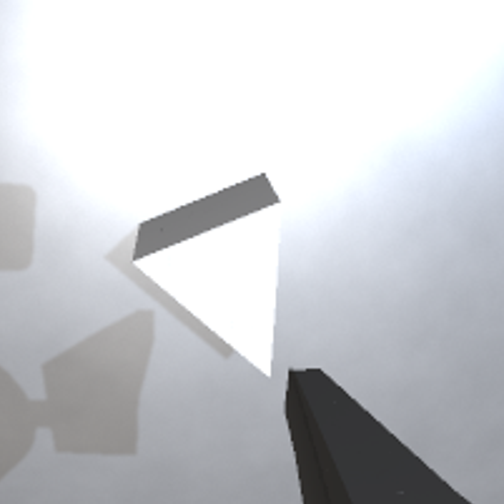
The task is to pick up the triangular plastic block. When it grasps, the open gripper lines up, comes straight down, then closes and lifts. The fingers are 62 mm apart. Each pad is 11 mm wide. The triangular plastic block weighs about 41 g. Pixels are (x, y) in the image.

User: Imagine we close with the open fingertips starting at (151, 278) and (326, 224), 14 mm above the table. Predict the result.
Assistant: It's held firmly, and lifts cleanly.
